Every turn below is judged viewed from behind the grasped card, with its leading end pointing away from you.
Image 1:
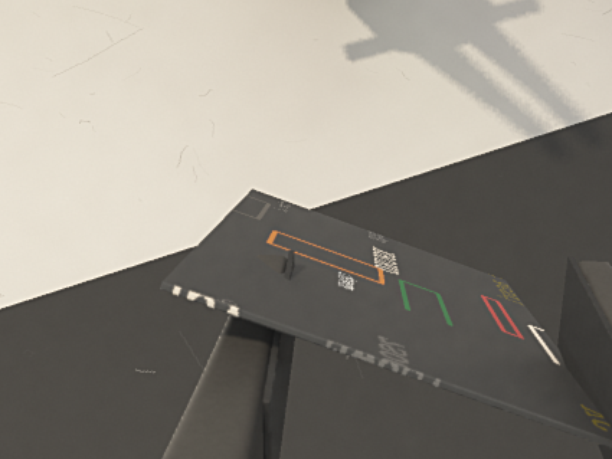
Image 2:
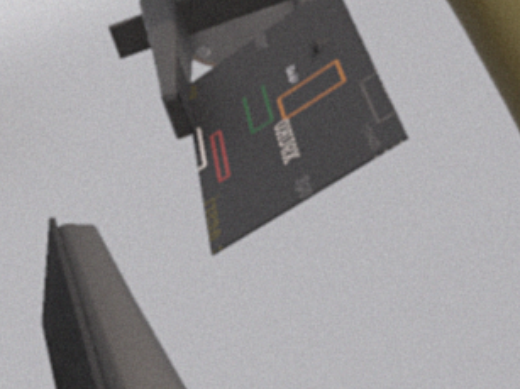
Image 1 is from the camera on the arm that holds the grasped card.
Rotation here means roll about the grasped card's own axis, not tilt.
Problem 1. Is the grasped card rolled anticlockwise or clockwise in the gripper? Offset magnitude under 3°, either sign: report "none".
clockwise

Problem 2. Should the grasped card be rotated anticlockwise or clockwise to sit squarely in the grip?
anticlockwise

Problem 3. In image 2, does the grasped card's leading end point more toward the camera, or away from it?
toward
